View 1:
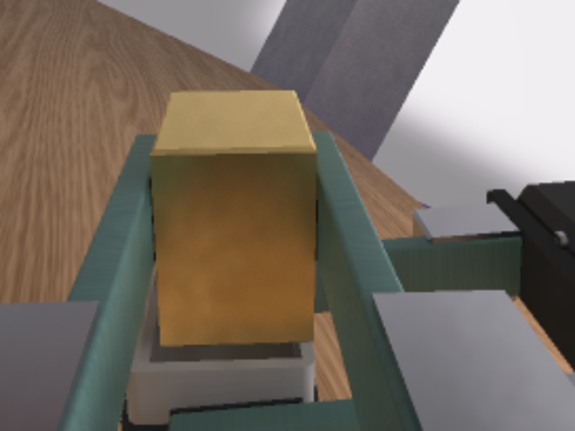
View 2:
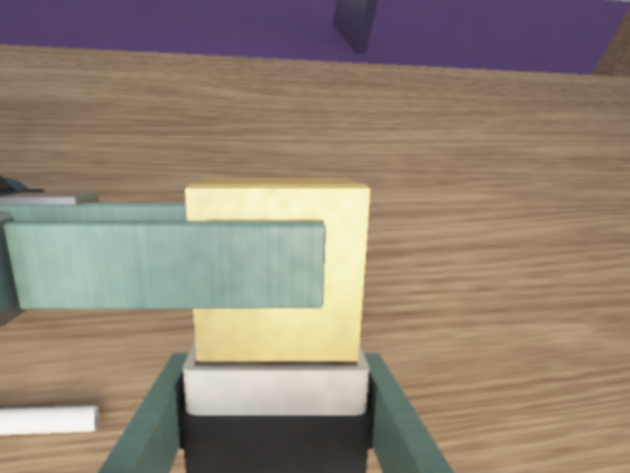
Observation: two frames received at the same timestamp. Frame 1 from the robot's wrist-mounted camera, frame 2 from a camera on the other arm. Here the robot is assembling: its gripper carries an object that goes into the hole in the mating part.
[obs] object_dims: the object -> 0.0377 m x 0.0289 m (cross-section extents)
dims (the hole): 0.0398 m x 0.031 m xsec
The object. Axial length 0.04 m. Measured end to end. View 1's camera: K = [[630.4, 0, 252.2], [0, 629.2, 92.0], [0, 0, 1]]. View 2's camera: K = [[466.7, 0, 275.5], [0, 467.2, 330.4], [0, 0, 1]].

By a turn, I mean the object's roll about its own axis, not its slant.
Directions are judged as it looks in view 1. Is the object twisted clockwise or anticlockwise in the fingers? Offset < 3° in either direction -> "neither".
neither
